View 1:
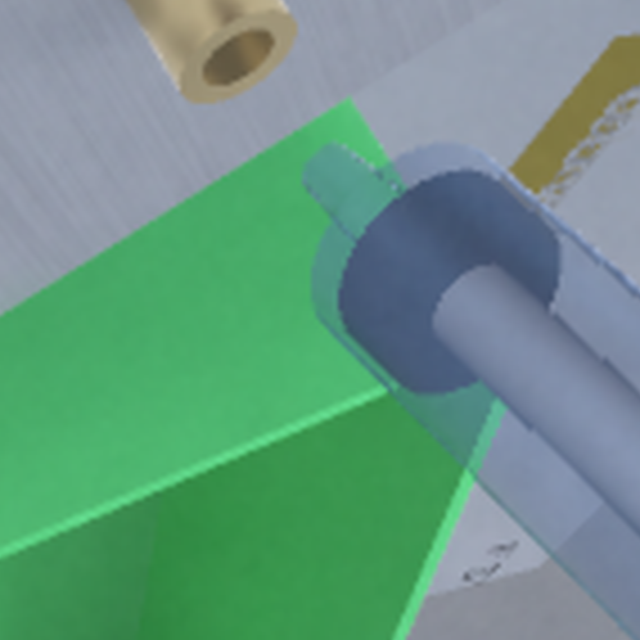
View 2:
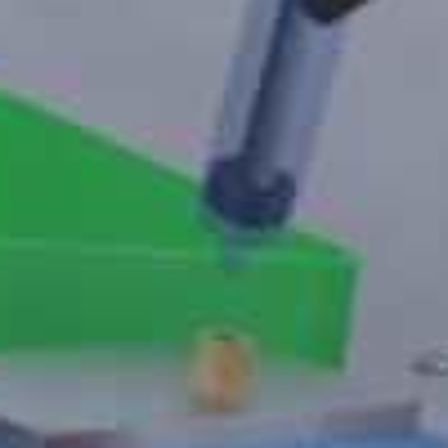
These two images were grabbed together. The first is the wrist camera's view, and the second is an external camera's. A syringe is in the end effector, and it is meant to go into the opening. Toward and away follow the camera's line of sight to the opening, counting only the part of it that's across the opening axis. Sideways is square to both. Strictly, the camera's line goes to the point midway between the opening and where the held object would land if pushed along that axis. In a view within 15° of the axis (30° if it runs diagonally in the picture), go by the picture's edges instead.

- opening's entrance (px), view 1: [238, 57]
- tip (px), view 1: [326, 168]
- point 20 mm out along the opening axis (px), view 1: [358, 252]
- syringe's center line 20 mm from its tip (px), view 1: [471, 304]
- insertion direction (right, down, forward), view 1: [-0.44, -0.84, 0.32]
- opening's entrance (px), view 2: [225, 338]
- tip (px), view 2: [226, 273]
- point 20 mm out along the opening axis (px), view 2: [241, 231]
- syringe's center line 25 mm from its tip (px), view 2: [259, 154]
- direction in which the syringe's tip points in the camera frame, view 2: [-0.23, 0.84, 0.49]
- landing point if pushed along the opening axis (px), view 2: [217, 338]
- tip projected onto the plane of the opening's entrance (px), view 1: [254, 52]
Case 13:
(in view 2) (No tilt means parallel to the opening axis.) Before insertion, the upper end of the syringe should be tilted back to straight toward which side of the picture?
Left
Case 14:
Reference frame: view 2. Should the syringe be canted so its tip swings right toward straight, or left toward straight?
Right
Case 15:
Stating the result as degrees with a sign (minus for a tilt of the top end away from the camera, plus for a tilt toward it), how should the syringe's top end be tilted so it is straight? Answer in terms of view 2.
-20°
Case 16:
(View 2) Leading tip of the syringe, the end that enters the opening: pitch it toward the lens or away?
Toward the lens
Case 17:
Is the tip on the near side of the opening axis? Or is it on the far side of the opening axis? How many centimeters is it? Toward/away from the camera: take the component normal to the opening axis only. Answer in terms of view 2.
0.05 cm to the near side
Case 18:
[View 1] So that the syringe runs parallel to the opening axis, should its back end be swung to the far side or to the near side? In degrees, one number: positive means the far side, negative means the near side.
18
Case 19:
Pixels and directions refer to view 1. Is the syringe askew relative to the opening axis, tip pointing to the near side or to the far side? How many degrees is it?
18° to the far side
